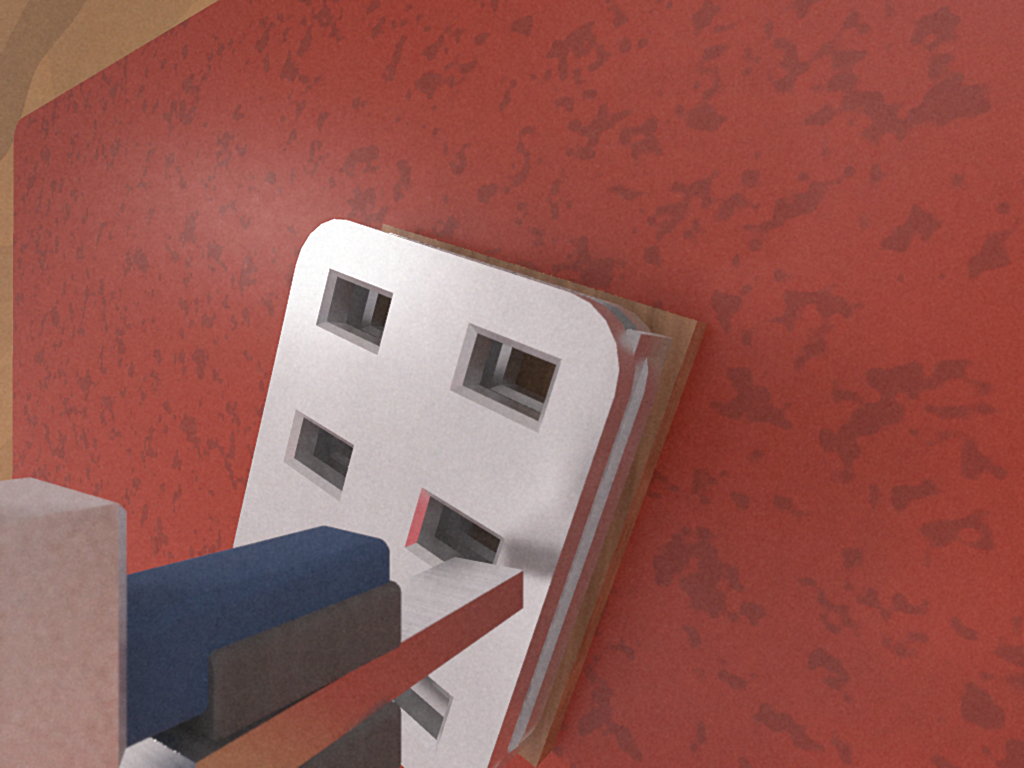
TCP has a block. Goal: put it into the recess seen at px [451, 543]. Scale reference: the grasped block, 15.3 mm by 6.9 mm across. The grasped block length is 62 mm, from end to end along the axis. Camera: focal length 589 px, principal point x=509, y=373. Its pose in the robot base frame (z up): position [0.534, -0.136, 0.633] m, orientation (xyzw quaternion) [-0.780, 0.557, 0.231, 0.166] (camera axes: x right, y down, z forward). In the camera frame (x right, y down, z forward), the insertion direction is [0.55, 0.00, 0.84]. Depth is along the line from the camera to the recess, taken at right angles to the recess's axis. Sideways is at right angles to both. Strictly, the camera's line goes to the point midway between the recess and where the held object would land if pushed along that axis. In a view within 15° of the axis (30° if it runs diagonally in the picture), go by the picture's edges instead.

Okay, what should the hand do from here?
Tilt the block's back end 2.6° further from the camera, pivoting on its tip. Turn it 19.9° clockwise, as seen from its back end. Shift the block 9.7 mm toward the top of the picture and 12.1 mm further from the camera. Then guide it straight in.
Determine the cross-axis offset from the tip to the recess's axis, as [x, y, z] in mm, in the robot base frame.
[-2.2, 15.4, 0.0]
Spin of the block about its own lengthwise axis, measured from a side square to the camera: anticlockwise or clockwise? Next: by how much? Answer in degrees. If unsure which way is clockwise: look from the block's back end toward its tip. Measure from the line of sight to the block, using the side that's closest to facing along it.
33.2° clockwise
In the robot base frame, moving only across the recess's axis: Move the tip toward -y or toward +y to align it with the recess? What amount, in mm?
15.4 mm +y
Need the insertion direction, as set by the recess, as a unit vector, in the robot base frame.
[0.00, 0.00, -1.00]
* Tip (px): x=487, y=581
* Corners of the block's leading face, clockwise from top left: x=454, y=557, x=523, y=570, x=523, y=608, x=454, y=592
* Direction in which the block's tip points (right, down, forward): [0.50, 0.00, 0.86]
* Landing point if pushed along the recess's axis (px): x=511, y=569
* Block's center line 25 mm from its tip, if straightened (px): x=393, y=629
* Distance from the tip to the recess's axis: 15.5 mm
